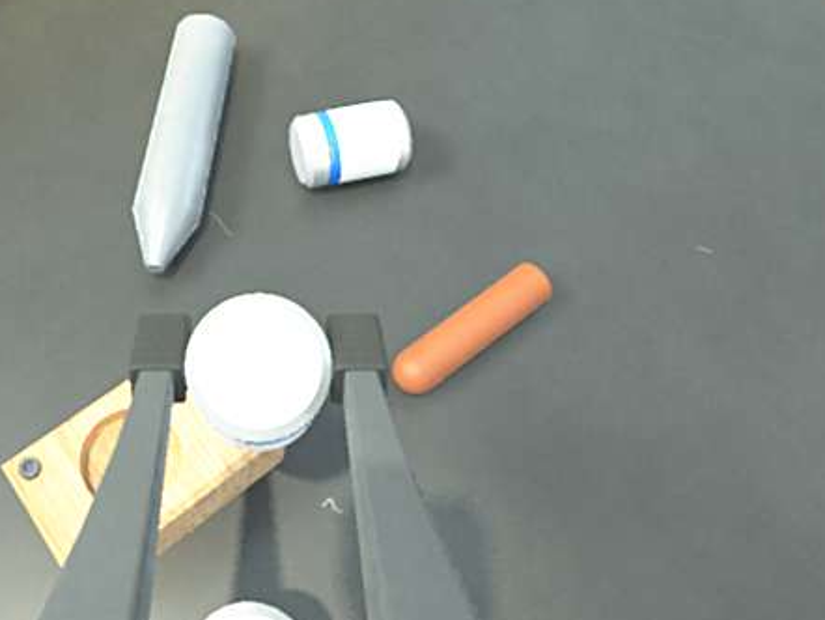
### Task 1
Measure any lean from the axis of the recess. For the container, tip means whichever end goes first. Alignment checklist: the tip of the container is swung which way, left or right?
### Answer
right
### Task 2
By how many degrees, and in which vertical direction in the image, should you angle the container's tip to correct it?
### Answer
11.7° down
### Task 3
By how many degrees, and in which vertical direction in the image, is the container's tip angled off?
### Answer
11.7° up
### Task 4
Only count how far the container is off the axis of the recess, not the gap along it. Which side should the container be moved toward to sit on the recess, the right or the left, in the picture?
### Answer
left
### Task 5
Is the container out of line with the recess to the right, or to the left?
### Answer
right
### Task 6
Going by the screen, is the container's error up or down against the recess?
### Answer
The error is up on the screen.
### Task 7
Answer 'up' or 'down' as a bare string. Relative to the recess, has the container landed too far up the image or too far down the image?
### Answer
up
